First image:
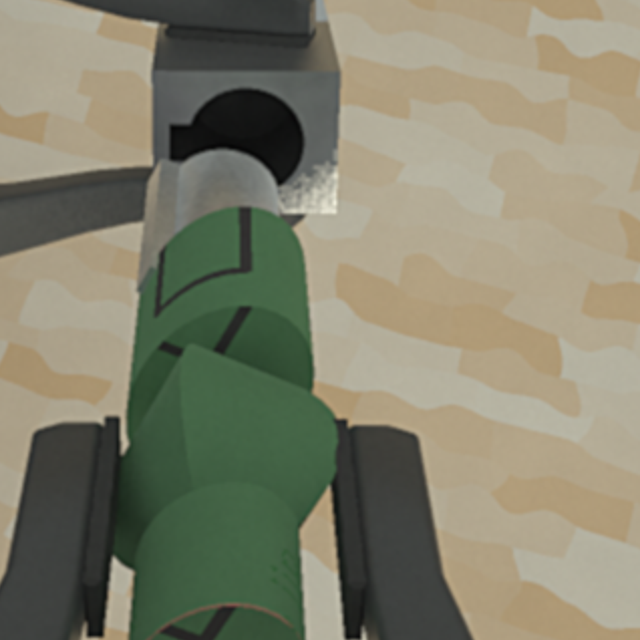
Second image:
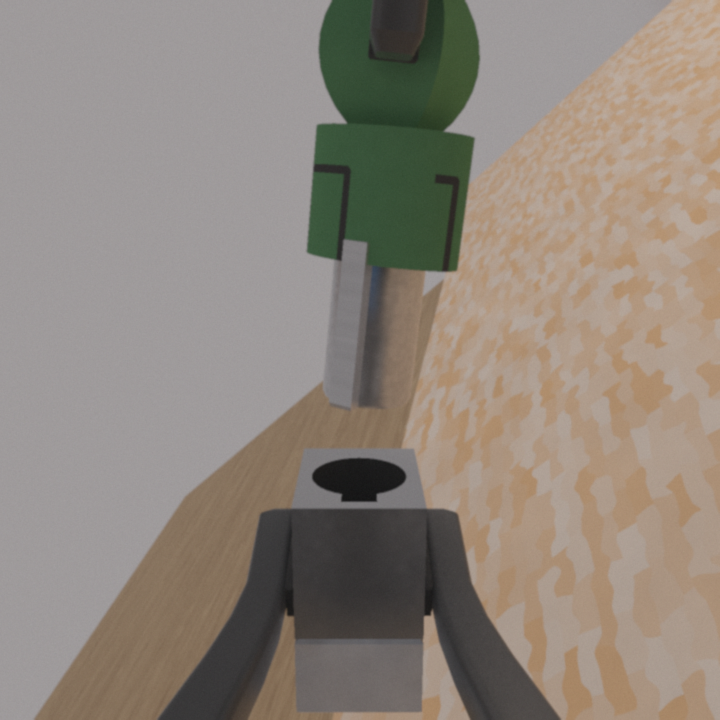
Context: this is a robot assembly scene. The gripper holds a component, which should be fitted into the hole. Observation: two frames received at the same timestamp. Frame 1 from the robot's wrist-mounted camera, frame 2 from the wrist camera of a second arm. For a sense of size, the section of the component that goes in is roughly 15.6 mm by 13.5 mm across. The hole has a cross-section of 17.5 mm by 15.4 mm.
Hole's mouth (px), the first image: (245, 143)
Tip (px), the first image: (222, 197)
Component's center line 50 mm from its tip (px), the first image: (217, 485)
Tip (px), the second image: (366, 395)
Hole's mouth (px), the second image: (359, 475)
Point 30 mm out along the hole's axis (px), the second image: (359, 291)
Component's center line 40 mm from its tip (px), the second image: (394, 121)
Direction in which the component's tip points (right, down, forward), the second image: [-0.10, 0.97, 0.24]
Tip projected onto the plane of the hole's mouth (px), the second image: (365, 482)
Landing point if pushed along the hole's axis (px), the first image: (222, 151)
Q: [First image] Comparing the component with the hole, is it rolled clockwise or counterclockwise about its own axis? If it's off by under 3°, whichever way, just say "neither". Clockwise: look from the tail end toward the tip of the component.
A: Clockwise
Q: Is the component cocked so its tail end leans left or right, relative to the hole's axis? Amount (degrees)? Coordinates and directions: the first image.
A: Left, 1°
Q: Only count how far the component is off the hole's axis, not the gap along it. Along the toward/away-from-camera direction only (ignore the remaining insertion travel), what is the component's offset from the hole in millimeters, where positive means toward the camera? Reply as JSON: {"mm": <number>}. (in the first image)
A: {"mm": -1}
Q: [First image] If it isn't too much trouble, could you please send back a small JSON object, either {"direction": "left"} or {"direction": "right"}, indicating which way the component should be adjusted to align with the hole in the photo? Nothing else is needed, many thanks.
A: {"direction": "right"}
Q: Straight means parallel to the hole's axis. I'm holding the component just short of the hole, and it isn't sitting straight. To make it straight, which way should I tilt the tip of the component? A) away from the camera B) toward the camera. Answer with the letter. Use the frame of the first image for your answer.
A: A
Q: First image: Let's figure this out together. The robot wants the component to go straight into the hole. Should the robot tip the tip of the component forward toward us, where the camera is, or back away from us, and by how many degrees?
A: Back away from us, 6 degrees.
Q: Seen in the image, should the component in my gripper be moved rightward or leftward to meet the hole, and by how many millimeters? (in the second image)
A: Leftward, 1 mm
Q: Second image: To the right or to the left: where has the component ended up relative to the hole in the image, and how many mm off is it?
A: To the right, 1 mm
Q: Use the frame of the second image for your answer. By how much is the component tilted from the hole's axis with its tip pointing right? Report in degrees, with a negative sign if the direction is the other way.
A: -6
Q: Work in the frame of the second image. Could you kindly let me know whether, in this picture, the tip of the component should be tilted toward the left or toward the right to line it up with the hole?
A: The tip should be tilted toward the right.
